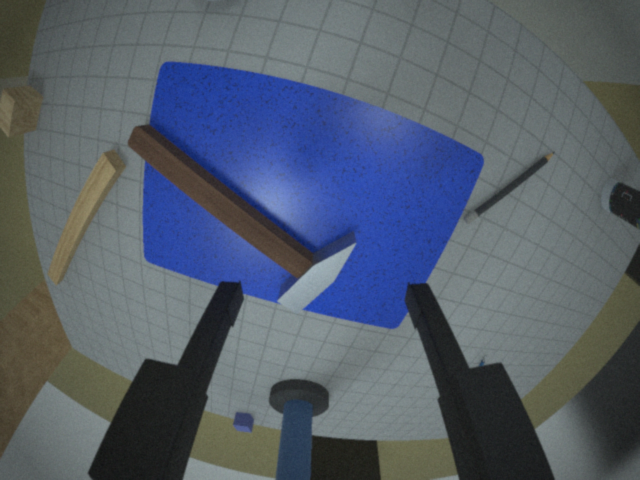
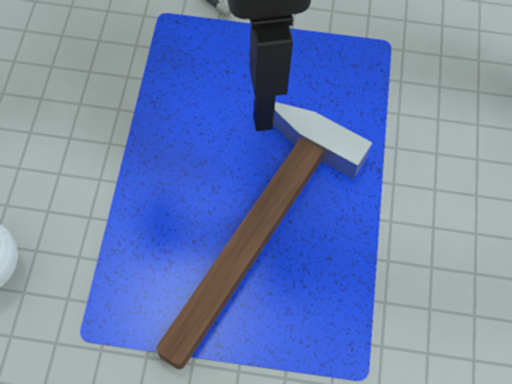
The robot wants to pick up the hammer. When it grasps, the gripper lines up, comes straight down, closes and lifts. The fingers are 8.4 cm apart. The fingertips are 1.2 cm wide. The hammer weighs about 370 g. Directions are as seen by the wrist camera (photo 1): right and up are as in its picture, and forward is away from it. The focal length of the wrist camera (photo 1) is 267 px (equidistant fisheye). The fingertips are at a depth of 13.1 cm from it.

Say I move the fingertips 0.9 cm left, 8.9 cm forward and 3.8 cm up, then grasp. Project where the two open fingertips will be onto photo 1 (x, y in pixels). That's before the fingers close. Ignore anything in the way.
(261, 224) and (361, 225)

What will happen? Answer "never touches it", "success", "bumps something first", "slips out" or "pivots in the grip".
bumps something first

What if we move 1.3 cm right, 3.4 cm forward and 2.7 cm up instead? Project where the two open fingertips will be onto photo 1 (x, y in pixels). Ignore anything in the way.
(277, 237) and (409, 238)

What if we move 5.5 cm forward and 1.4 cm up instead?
(264, 257) and (382, 258)

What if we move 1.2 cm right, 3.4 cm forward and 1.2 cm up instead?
(276, 261) and (408, 262)

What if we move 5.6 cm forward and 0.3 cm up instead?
(264, 271) and (381, 272)

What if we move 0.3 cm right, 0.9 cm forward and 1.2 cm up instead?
(252, 265) and (407, 266)

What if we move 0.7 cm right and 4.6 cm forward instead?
(271, 277) and (394, 278)

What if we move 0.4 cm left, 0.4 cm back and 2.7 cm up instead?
(231, 236) and (402, 238)

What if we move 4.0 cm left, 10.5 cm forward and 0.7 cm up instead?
(233, 260) and (324, 261)
